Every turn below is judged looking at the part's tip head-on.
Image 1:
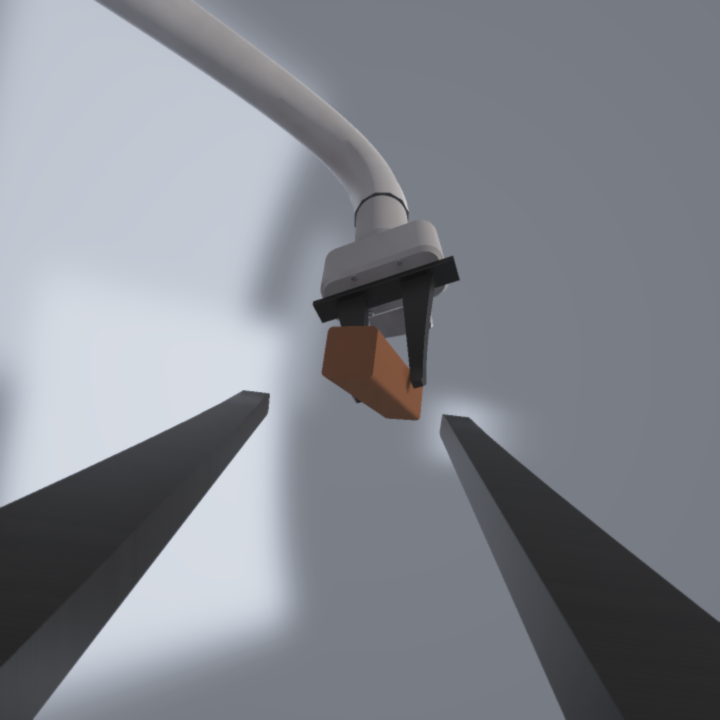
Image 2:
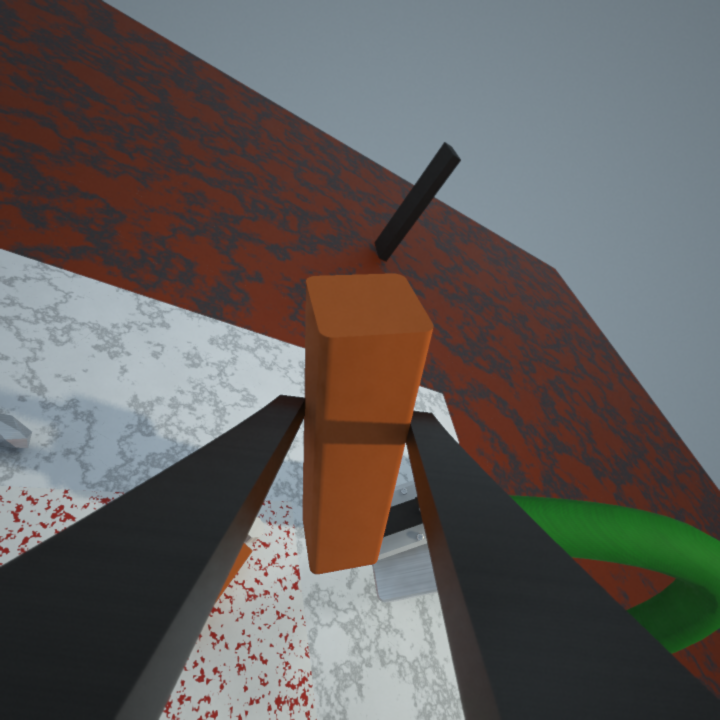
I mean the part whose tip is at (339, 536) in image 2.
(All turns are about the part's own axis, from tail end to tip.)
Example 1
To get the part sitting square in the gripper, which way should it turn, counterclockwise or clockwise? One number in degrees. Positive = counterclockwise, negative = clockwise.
17
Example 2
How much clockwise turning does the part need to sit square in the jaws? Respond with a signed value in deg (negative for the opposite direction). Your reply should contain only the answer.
-17
